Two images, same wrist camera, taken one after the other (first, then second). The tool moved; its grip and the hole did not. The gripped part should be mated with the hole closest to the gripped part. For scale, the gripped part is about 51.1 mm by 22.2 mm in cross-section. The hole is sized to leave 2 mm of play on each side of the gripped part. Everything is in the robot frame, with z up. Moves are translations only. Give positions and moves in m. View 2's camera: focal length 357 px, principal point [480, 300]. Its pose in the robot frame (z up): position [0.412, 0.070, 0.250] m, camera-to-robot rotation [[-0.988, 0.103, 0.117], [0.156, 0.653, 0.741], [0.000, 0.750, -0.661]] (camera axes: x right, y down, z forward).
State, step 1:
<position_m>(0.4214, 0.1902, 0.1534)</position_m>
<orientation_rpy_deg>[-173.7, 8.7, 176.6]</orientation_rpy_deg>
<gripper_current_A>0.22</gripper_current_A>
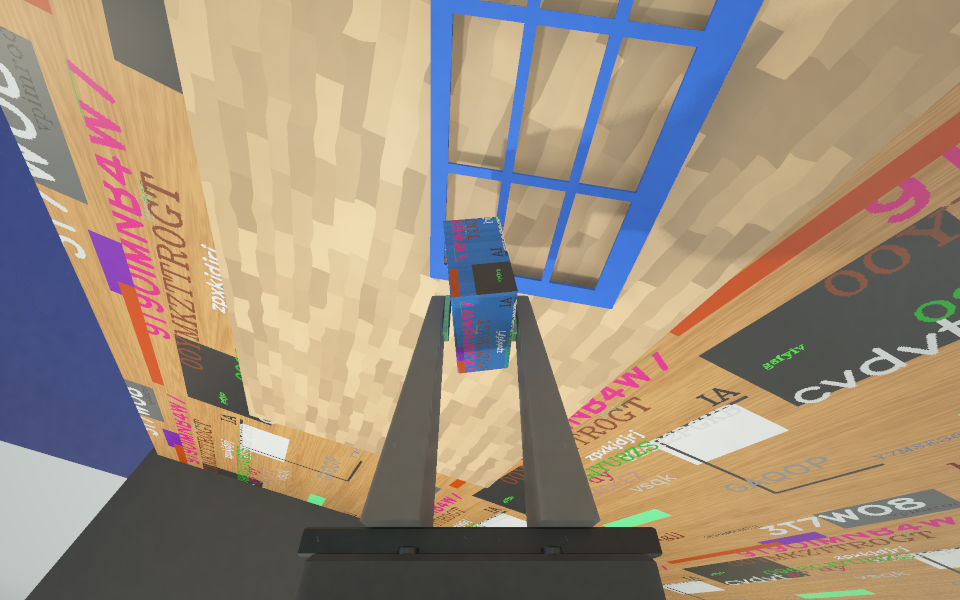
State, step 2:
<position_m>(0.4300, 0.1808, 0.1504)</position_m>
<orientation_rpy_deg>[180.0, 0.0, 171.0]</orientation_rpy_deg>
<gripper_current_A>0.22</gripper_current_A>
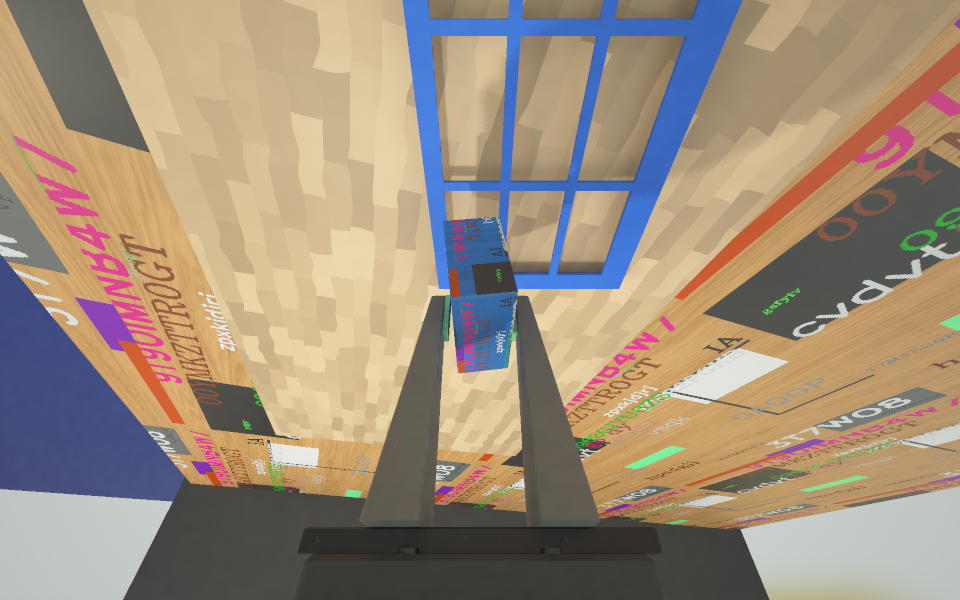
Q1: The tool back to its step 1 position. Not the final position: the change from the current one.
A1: (-0.0086, 0.0094, 0.0030)
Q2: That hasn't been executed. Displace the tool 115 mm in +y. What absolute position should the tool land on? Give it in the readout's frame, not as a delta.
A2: (0.4300, 0.2958, 0.1504)
